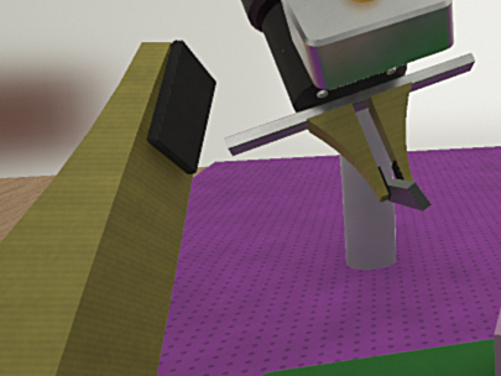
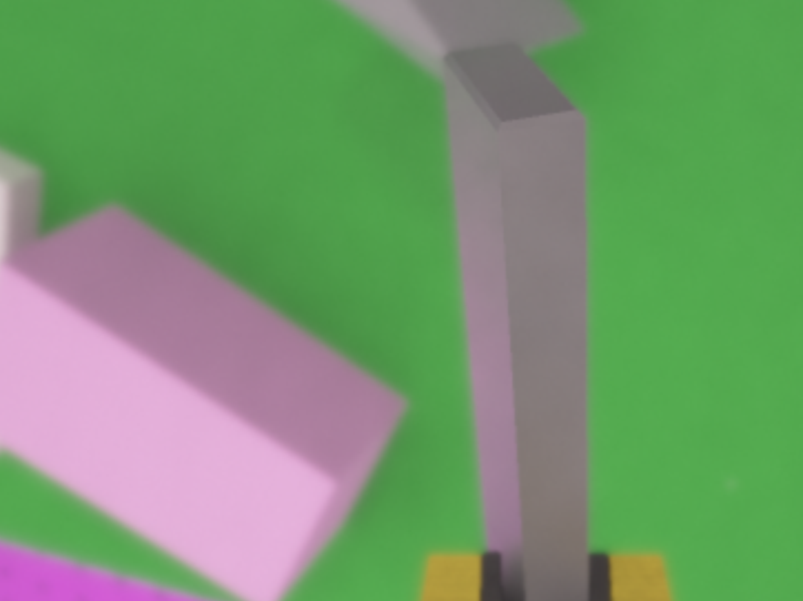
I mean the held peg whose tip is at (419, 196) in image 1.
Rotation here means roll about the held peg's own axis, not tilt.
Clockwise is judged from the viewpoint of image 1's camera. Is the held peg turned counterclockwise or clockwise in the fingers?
Counterclockwise
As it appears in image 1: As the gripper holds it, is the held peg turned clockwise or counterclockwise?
Counterclockwise
